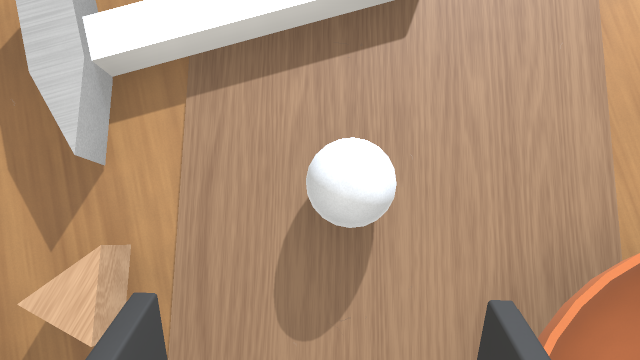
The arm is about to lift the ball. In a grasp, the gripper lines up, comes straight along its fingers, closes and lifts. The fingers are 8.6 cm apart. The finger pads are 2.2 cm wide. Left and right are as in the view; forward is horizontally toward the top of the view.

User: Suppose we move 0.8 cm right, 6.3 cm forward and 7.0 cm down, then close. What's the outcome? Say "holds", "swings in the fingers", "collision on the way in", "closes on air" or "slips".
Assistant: holds

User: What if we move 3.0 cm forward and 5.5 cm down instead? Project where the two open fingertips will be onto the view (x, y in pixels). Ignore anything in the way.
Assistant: [218, 227] and [426, 231]

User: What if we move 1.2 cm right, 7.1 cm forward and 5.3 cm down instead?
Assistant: [248, 130] and [451, 134]

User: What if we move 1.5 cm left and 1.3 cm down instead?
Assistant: [132, 321] and [415, 327]

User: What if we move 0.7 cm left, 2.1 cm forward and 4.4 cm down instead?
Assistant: [192, 251] and [416, 255]

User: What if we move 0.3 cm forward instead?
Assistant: [166, 319] and [481, 326]

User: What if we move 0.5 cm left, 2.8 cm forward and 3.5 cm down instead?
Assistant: [192, 231] and [427, 235]
